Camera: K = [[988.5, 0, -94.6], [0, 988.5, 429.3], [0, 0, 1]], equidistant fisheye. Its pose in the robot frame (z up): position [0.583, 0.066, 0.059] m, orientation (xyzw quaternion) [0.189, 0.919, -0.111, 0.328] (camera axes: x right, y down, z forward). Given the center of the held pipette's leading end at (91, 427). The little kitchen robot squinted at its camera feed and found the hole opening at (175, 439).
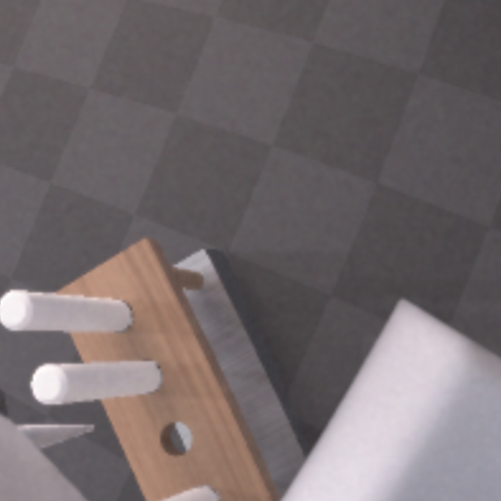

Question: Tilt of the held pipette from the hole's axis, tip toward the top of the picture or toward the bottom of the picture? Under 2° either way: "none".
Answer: none
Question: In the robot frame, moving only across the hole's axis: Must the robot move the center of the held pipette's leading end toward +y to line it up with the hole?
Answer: yes
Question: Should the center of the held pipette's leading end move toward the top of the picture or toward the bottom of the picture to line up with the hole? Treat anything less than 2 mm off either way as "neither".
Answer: down
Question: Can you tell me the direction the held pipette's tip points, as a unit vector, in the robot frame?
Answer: [0.00, -0.17, -0.99]
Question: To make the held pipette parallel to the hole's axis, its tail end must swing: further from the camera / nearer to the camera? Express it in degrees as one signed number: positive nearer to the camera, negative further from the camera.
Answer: 0
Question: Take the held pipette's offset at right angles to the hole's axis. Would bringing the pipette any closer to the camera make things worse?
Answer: No
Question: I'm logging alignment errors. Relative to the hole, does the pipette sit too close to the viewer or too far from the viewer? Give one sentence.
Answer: It sits too far from the viewer.
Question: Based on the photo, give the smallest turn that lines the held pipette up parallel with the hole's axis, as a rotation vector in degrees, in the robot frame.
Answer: [0, 0, 0]
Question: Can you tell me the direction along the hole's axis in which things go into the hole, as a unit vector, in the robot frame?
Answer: [0.00, -0.17, -0.99]
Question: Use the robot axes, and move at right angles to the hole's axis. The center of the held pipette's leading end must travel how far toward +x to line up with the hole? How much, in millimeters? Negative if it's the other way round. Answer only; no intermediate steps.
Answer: -6.7
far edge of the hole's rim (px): (160, 442)
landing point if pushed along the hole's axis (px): (135, 419)
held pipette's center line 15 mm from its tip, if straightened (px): (57, 433)
